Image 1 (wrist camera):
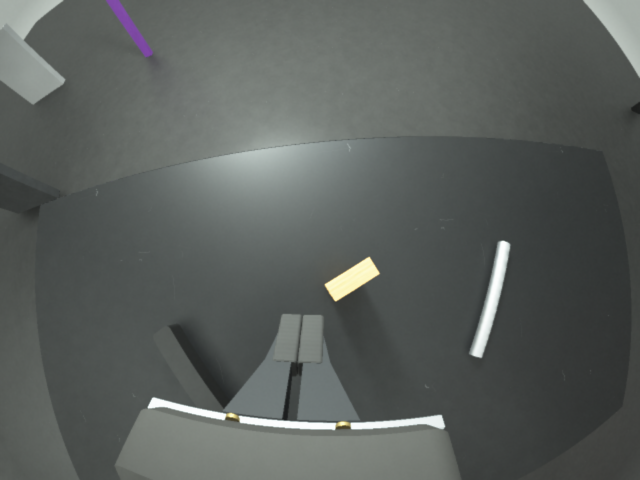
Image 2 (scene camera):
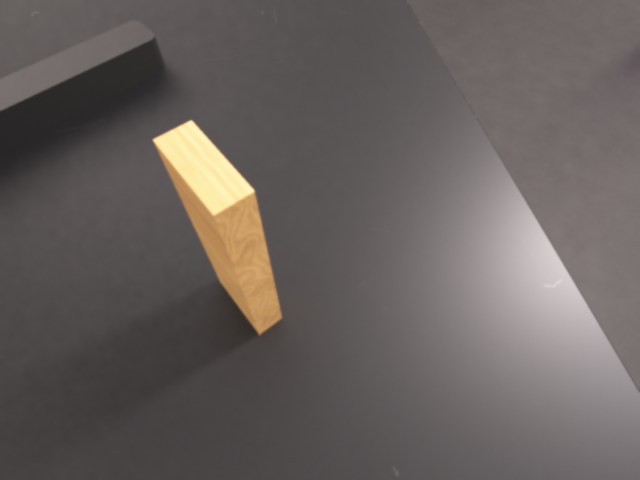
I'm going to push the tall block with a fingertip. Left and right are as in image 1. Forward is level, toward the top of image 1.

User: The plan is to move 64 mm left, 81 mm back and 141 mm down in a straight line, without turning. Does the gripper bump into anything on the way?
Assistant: No
